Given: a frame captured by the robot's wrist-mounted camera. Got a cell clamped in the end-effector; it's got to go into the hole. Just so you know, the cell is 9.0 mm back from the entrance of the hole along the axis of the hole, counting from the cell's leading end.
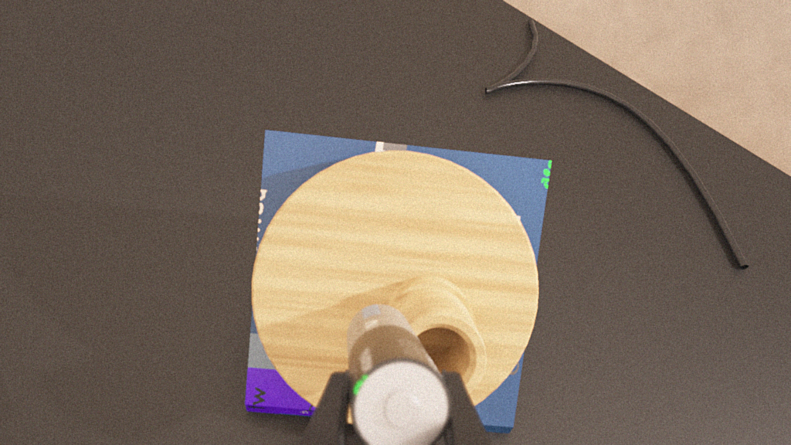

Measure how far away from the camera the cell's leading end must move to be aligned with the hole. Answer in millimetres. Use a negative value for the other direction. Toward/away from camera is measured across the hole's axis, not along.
15.1

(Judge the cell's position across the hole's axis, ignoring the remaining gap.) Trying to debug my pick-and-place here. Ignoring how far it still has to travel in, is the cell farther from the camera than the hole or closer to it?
Closer

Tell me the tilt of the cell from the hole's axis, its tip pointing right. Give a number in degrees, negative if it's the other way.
-5

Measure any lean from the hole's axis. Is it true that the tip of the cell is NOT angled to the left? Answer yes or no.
no

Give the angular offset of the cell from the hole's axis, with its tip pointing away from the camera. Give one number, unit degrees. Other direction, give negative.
7

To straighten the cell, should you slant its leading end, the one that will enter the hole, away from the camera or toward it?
toward
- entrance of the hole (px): (439, 360)
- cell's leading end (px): (378, 335)
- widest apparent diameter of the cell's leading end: 64 px
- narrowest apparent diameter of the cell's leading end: 62 px
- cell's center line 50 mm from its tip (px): (392, 380)
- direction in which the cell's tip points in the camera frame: [-0.10, -0.01, 1.00]
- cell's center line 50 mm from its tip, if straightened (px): (378, 406)
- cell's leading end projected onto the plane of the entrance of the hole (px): (378, 326)
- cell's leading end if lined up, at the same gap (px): (441, 370)
